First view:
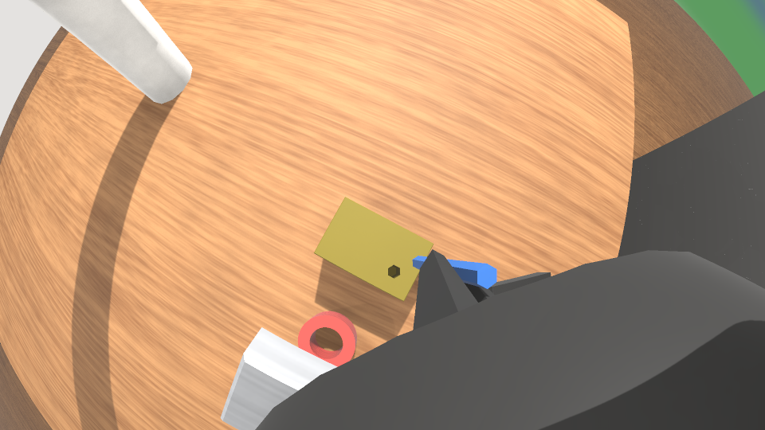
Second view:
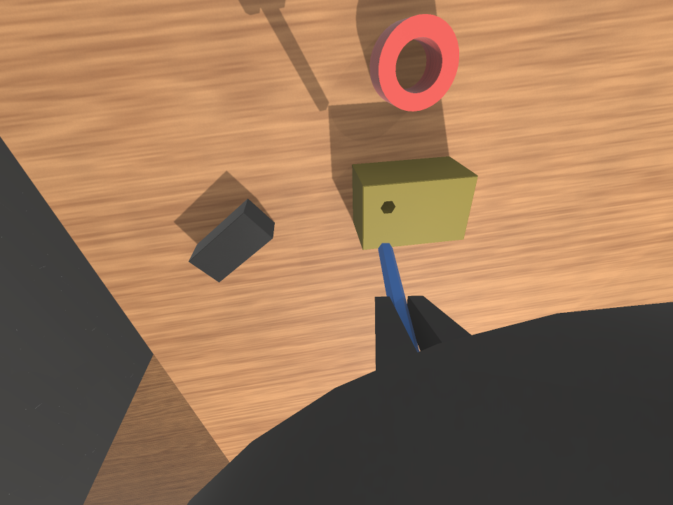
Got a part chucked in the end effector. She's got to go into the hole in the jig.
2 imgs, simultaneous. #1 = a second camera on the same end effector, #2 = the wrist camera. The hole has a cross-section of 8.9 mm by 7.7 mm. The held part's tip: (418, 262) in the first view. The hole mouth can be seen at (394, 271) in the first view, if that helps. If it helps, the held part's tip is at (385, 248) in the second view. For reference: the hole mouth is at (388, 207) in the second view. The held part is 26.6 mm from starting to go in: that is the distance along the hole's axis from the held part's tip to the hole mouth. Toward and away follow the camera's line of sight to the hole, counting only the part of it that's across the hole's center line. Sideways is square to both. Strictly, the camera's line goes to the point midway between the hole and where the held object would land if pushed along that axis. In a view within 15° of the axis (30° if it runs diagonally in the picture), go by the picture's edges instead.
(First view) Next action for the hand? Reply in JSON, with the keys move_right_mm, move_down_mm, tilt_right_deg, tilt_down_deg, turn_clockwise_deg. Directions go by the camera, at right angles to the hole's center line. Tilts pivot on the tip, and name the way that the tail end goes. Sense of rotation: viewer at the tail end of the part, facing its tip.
{"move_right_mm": -11.8, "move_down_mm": 5.3, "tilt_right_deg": -6, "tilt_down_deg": -4, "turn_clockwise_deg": 0}

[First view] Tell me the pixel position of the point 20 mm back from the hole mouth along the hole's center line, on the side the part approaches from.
(396, 272)

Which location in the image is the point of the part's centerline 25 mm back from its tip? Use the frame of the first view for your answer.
(431, 265)

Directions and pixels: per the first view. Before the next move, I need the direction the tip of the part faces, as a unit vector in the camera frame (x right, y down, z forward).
[-0.14, 0.10, 0.98]

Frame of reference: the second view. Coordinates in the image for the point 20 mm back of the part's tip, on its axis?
(390, 271)

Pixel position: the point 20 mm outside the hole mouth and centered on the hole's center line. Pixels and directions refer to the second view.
(397, 223)

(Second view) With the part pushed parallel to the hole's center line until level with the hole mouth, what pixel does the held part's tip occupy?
(374, 224)

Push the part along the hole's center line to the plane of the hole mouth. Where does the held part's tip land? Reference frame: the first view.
(412, 263)

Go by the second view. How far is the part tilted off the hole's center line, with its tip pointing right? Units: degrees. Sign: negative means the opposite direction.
+6
